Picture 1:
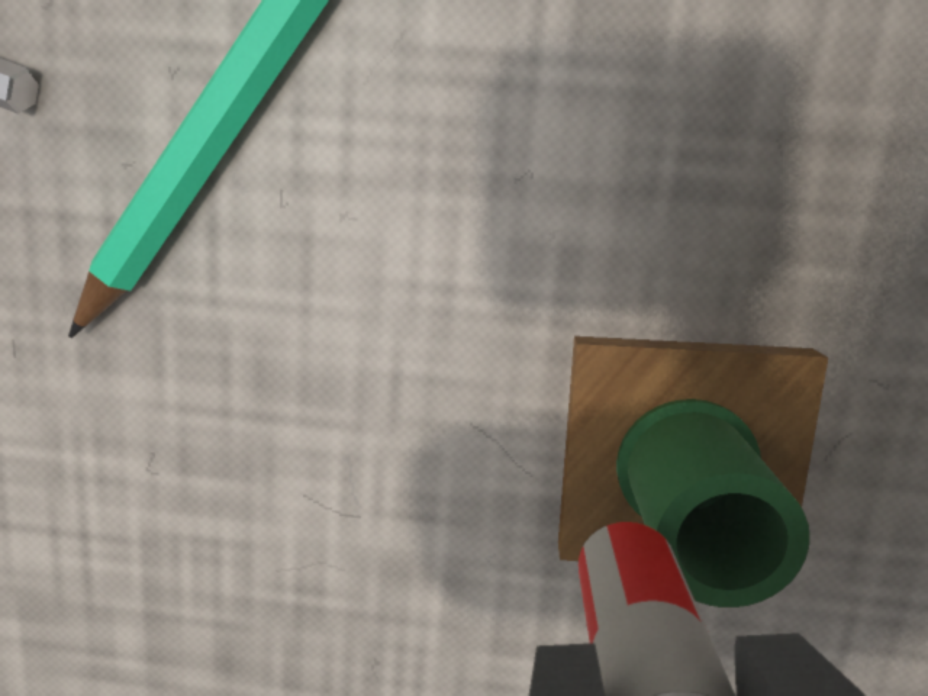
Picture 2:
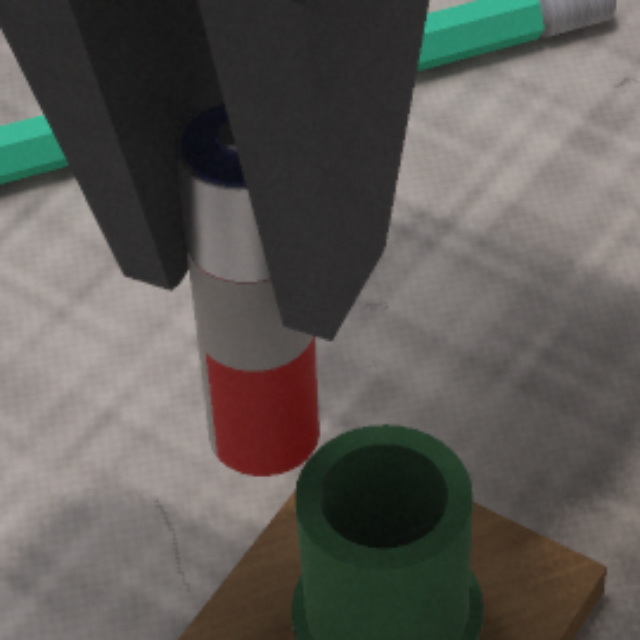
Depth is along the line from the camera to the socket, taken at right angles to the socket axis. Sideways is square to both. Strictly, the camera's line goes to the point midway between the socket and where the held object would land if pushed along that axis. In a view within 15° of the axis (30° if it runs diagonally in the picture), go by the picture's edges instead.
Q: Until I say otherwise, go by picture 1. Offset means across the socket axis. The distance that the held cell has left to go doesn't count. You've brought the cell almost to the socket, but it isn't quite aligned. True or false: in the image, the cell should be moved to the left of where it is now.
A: False
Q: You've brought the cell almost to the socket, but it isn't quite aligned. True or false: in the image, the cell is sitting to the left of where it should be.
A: True
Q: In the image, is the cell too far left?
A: Yes
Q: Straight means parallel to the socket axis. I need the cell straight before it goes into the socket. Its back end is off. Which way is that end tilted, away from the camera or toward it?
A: Toward the camera.
